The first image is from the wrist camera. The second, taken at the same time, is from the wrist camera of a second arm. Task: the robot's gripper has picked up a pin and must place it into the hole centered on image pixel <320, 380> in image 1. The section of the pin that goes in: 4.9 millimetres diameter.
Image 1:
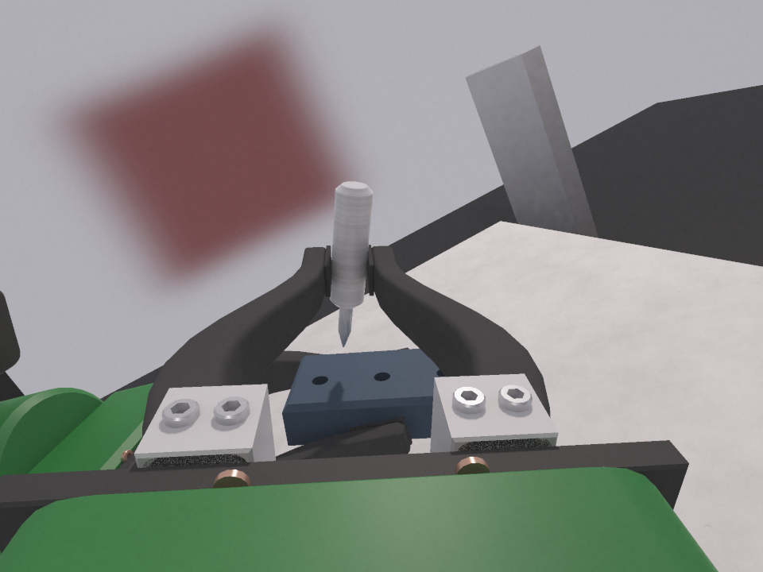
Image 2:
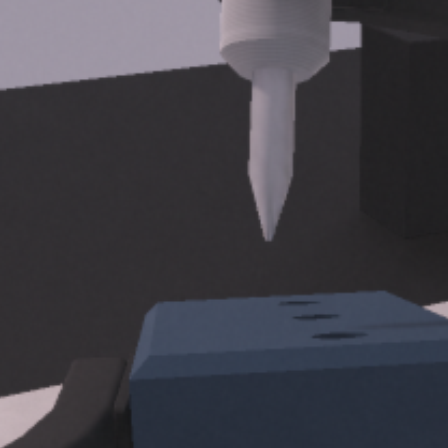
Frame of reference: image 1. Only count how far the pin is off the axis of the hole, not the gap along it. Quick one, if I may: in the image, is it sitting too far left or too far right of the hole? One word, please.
right
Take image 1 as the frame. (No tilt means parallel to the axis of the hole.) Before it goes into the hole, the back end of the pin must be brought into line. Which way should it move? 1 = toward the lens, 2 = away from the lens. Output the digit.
2
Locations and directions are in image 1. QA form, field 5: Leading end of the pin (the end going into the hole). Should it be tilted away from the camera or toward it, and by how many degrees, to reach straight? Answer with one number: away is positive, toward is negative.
-8°
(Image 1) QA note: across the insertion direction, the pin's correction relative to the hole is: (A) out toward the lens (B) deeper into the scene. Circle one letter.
A
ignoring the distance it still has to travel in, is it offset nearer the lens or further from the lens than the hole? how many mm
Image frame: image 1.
further from the lens, 4.6 mm
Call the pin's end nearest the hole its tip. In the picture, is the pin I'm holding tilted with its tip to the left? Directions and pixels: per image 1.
Yes
